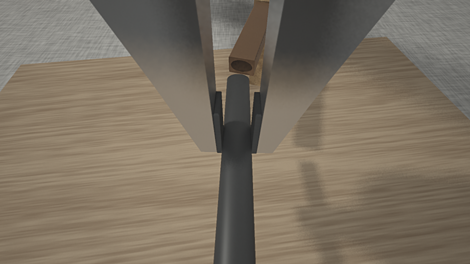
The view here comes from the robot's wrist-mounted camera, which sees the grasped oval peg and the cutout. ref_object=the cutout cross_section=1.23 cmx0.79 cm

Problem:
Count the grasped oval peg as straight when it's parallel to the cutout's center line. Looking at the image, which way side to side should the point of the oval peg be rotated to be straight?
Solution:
Right
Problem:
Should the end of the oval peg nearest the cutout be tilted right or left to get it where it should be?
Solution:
right
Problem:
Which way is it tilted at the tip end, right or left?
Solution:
left
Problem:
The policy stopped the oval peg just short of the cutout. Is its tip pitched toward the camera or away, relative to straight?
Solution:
Its tip is pitched away from the camera.
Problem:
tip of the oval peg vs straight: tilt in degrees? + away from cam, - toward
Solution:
+8°
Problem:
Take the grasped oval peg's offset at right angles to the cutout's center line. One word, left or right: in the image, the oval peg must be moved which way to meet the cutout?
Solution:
left
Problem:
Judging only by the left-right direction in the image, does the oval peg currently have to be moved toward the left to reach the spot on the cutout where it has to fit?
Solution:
Yes
